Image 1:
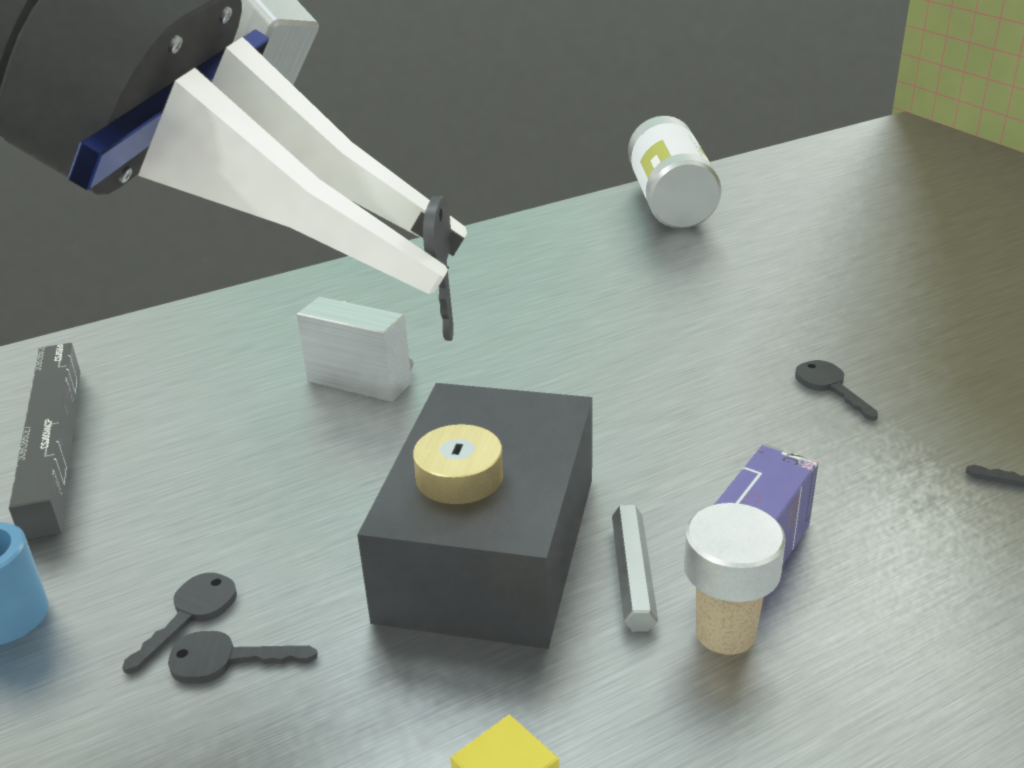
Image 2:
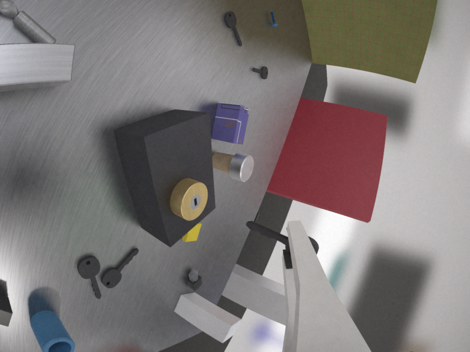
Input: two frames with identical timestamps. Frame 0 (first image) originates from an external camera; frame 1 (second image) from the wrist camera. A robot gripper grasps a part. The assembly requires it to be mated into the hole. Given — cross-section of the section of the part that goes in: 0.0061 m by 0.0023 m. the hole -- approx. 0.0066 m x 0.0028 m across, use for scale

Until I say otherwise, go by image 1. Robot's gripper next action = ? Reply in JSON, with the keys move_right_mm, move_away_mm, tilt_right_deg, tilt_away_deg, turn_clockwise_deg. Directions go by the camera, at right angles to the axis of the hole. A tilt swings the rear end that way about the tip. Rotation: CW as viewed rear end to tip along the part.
{"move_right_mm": 0.0, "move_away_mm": 0.2, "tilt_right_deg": 2, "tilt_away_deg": 5, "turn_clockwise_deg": 2}
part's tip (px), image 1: x=449, y=339
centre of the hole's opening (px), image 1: x=457, y=449
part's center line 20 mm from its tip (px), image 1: x=443, y=286
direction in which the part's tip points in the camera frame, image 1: [0.05, 0.80, 0.60]
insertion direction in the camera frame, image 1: [0.03, 0.84, 0.53]
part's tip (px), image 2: x=246, y=223
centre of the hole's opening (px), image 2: x=195, y=201
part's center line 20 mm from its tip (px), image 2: x=274, y=235
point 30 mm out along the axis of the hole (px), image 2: x=228, y=215
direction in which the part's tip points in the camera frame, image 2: [-0.84, -0.33, 0.42]
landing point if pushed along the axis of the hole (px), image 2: x=195, y=202
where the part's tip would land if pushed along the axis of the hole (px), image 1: x=457, y=449

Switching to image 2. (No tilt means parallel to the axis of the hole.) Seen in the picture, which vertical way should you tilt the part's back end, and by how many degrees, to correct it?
Up, 3.5°

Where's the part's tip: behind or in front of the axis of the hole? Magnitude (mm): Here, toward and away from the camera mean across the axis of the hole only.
0.2 mm behind
